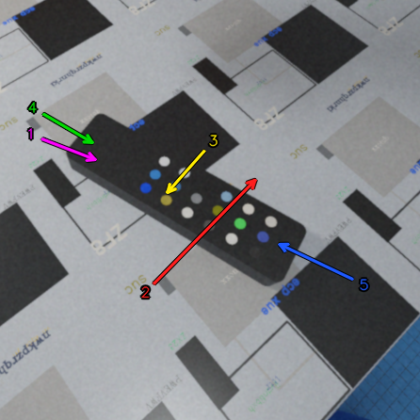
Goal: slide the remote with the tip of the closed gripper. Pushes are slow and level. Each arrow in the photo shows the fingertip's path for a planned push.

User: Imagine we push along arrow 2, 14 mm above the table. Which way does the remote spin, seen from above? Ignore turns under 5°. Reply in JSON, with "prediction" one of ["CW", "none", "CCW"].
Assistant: {"prediction": "CCW"}
